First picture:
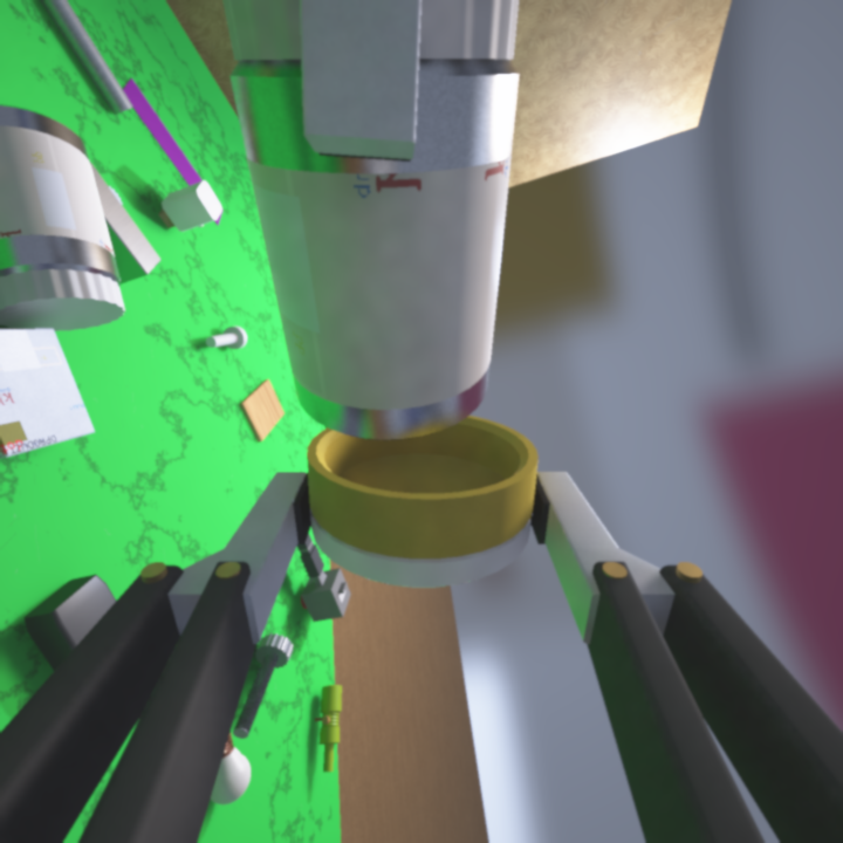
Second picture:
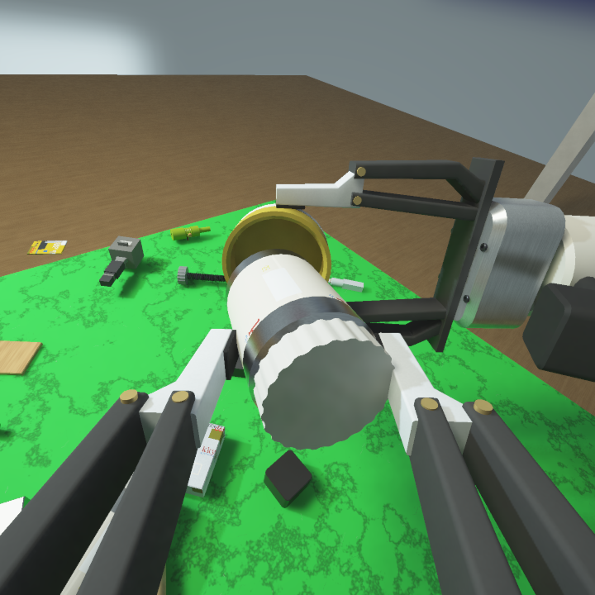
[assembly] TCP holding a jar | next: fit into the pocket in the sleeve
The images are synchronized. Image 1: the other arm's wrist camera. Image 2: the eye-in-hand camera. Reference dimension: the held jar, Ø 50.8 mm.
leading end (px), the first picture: (392, 384)
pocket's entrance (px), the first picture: (422, 444)
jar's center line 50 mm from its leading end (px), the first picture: (382, 180)
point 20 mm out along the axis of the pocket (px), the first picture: (424, 375)
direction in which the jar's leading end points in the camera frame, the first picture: [0.00, 0.79, 0.62]
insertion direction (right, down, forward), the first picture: [-0.02, 0.95, 0.32]
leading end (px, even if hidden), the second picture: (272, 292)
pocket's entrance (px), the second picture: (276, 266)
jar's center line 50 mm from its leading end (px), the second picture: (301, 345)
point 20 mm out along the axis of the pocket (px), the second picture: (273, 280)
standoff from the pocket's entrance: 16.9 mm
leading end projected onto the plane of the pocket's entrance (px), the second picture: (274, 280)
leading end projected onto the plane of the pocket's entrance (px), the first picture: (392, 442)

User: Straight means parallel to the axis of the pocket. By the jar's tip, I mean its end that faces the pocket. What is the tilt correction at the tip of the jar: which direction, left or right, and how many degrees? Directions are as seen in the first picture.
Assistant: Left, 2°

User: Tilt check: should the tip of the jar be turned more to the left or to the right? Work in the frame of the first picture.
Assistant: left

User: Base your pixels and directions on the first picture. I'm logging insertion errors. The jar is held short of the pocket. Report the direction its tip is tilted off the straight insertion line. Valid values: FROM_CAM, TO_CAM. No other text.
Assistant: FROM_CAM

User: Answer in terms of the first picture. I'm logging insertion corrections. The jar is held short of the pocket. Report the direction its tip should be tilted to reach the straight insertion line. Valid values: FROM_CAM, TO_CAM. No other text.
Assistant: TO_CAM

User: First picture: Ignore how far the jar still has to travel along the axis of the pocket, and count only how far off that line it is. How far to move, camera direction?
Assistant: 1.1 mm toward the camera.

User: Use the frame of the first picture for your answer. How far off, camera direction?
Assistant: 1.1 mm too far from the camera.

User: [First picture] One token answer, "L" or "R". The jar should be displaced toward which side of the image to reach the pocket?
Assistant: R

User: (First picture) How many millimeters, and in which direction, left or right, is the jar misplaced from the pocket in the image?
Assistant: 8.4 mm, left

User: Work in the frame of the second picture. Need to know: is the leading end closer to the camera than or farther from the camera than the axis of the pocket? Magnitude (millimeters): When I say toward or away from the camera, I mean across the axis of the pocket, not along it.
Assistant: farther, 8.5 mm

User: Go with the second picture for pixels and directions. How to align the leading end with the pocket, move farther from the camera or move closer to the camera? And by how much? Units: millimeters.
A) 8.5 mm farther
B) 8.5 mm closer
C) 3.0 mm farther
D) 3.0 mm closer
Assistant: B
